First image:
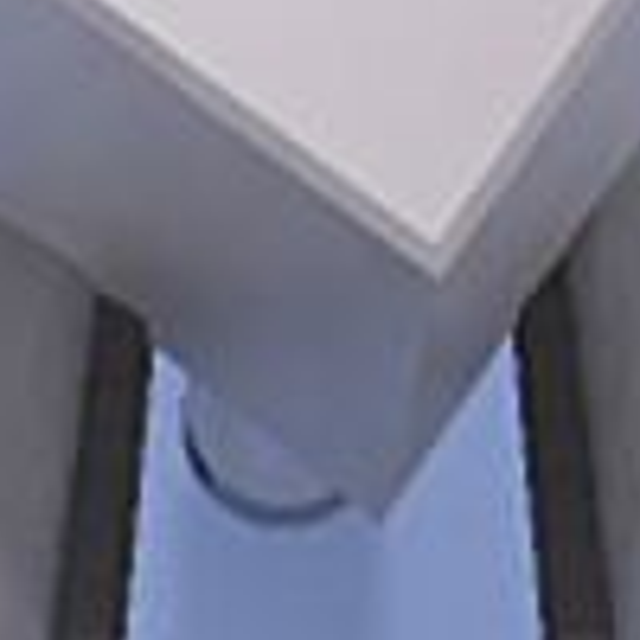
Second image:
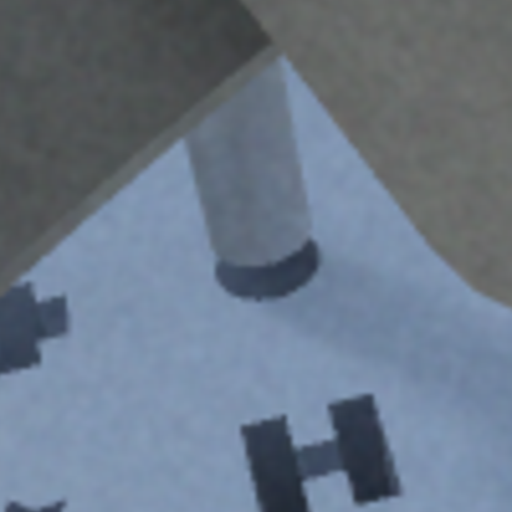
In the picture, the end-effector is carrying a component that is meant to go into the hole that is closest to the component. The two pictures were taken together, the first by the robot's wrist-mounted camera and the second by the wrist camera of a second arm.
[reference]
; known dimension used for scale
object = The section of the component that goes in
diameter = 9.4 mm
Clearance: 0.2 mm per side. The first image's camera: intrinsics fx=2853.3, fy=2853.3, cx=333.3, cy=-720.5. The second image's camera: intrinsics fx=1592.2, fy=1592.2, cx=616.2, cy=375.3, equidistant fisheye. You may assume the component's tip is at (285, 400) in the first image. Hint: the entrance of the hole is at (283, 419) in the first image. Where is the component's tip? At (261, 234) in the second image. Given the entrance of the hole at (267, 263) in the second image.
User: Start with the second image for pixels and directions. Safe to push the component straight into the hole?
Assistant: Yes. It's lined up and straight, so slide it straight in.
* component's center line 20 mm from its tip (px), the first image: (297, 275)
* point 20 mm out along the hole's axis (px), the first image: (295, 299)
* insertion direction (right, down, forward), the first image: [-0.04, 0.58, 0.82]
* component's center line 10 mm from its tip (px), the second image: (242, 147)
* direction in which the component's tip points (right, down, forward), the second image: [0.01, 0.68, 0.73]
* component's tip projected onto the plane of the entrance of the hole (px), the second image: (267, 263)
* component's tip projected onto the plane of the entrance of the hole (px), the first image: (283, 419)
